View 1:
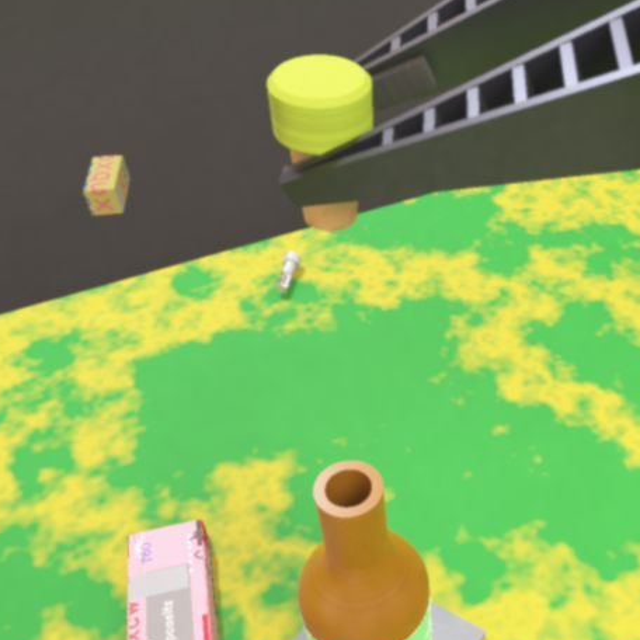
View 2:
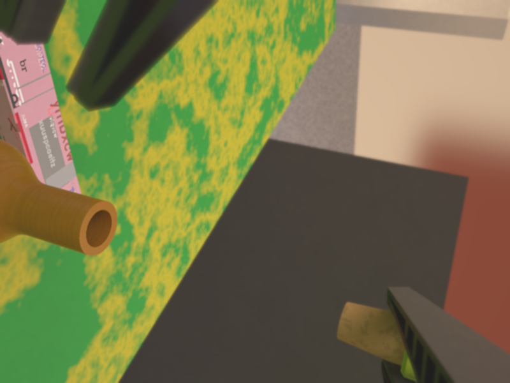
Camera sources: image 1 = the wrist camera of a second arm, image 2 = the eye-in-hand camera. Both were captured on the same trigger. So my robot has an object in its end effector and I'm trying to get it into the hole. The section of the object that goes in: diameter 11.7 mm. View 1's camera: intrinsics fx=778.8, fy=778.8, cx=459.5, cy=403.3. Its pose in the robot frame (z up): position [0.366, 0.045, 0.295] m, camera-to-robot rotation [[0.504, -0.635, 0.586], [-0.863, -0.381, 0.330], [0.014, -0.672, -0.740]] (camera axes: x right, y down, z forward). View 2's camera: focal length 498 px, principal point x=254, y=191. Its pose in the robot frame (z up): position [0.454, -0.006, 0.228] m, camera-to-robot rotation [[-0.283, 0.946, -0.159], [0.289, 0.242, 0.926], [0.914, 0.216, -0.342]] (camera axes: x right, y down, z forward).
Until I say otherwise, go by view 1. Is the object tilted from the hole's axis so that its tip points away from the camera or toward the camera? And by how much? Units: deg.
away, 1.1°
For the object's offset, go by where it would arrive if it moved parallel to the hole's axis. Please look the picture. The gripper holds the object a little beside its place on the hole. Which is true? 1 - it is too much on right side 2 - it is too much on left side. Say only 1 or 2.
1
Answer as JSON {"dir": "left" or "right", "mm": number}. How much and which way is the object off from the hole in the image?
{"dir": "right", "mm": 4}
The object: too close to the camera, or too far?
Too far
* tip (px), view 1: x=330, y=215
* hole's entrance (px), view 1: x=348, y=488
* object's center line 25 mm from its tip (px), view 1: x=319, y=82
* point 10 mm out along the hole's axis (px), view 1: x=344, y=464
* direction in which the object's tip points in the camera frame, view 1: [-0.05, 0.66, 0.75]
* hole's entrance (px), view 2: x=99, y=228
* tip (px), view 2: x=343, y=320
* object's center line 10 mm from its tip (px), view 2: x=382, y=333
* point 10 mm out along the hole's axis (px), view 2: x=125, y=236
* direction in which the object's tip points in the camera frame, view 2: [-0.90, -0.22, 0.38]
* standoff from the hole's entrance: 80 mm
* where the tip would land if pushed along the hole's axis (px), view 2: x=91, y=241
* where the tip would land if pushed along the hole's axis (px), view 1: x=364, y=478
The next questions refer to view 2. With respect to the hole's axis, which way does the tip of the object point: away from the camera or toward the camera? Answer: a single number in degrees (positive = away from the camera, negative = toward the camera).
2.2
